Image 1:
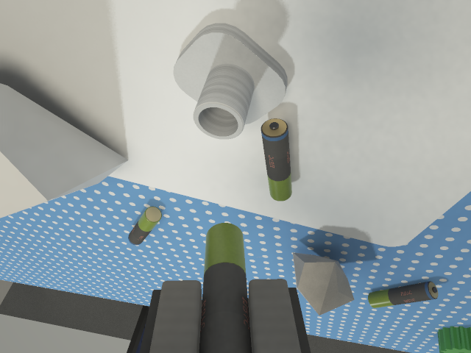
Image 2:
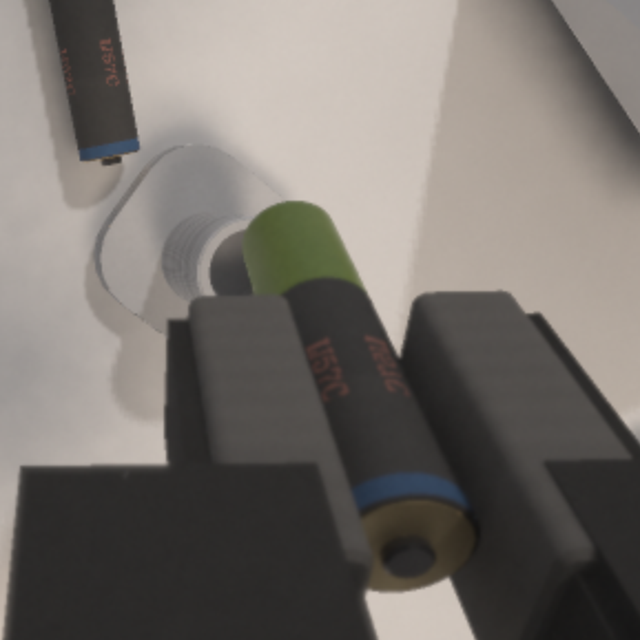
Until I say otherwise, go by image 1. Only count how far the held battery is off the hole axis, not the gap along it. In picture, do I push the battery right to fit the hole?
No
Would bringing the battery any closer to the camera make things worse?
No
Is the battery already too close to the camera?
No
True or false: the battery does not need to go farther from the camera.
True
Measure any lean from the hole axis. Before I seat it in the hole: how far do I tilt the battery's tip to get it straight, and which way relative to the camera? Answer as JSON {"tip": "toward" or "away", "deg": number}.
{"tip": "toward", "deg": 27}
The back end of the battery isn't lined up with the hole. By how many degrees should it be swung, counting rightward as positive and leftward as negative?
-8°
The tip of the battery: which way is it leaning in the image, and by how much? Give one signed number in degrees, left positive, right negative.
8°
